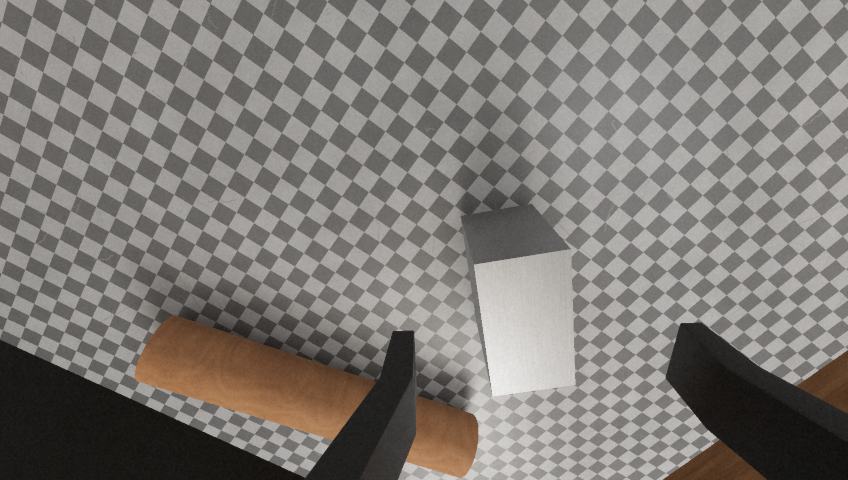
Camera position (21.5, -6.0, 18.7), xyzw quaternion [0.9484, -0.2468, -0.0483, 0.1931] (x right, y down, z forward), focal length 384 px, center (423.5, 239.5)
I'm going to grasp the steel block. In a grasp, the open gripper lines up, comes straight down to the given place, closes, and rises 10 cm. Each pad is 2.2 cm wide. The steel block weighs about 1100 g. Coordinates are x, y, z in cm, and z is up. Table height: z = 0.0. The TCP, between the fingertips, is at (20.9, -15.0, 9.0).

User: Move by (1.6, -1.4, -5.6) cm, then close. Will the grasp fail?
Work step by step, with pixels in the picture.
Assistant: Open fingertips: (463, 283) and (641, 277)
Their height above the table: 3.4 cm
Way in: clear.
The fingers overlap it by 2.2 cm from their tips.
Width at the pads: 3.7 cm
Once gripped, the pads press on it head-on.
Weight: about 1100 g
Center of mass: (513, 293), 1.0 cm horizontally from the middle of where it's gripped
The pads can hold that.
Answer: No

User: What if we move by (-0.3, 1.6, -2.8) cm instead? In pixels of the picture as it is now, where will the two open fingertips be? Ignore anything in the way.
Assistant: (387, 280) and (606, 273)

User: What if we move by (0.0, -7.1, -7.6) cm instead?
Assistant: (480, 355) and (624, 352)

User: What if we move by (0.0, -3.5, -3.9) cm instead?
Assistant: (455, 354) and (640, 349)

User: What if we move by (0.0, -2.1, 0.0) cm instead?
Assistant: (447, 403) and (689, 396)

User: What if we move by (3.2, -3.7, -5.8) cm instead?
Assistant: (514, 304) and (687, 299)

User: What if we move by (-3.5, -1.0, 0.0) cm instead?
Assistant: (340, 420) and (577, 414)

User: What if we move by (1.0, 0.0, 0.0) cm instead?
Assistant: (443, 346) and (704, 339)

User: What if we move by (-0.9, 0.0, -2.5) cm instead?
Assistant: (396, 323) and (609, 317)
